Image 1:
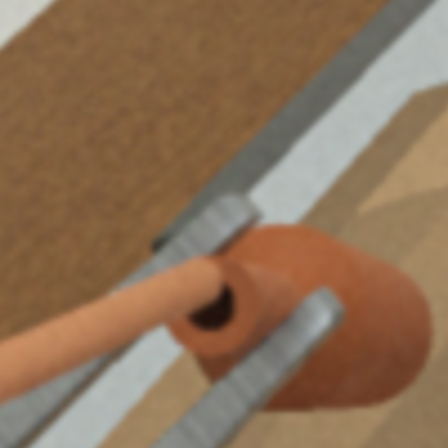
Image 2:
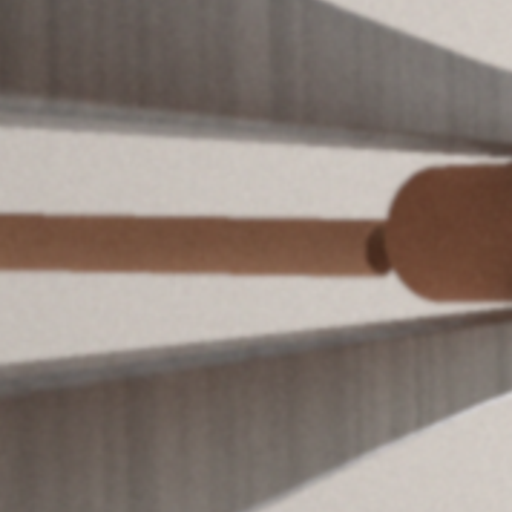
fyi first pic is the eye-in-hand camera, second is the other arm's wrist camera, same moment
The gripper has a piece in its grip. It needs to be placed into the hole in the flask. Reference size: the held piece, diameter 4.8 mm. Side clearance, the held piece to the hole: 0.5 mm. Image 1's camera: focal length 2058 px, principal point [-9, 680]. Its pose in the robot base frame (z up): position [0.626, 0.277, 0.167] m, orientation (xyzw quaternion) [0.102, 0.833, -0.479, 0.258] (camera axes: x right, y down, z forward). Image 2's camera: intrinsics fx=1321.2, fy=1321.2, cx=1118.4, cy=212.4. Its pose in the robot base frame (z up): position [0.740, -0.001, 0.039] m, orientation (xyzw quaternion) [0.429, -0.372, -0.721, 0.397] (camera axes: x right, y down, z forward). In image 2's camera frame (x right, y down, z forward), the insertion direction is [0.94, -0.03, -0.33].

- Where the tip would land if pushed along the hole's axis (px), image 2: [465, 246]
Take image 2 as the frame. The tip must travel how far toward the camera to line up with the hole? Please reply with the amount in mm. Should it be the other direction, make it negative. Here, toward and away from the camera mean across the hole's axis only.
2
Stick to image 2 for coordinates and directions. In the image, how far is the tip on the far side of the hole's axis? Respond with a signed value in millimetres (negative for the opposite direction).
2
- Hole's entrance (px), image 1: [210, 305]
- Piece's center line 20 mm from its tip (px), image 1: [121, 318]
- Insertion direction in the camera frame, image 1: [0.30, -0.13, 0.94]
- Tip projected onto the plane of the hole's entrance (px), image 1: [217, 285]
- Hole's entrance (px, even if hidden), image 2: [443, 234]
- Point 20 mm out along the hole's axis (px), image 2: [257, 238]
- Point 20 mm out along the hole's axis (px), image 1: [168, 297]
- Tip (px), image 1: [201, 281]
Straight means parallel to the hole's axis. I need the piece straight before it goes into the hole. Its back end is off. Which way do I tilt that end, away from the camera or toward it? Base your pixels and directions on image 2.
Away from the camera.
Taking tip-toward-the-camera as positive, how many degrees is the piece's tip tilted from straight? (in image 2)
-17 degrees
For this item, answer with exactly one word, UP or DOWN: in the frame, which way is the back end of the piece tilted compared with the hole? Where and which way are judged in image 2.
UP
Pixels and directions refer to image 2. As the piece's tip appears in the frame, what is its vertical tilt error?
Tip tilted down
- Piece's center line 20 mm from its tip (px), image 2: [146, 244]
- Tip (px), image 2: [382, 248]
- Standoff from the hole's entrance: 9 mm
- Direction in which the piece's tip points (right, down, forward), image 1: [0.47, -0.34, 0.82]
